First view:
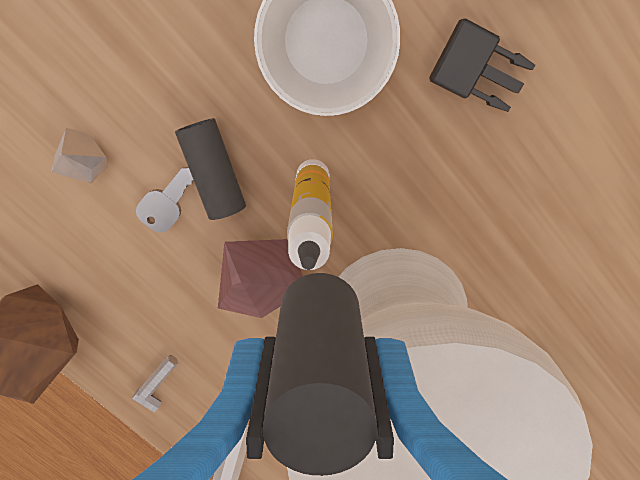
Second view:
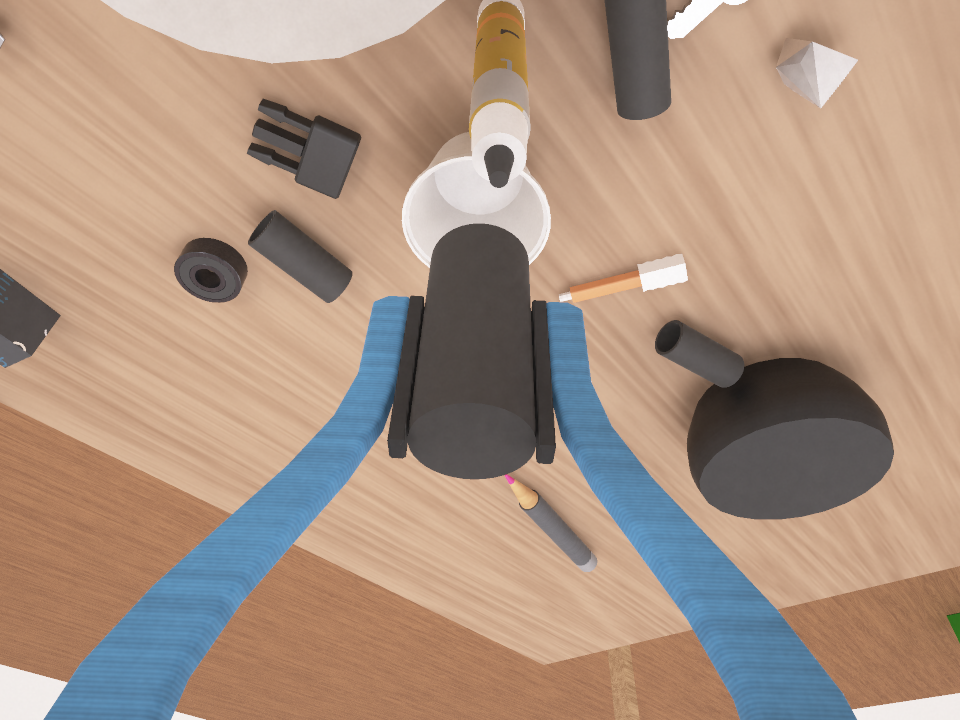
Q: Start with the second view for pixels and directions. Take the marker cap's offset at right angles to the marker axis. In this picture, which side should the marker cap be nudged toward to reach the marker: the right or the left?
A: It should be nudged toward the right.

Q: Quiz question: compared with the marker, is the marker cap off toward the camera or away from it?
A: Away from it
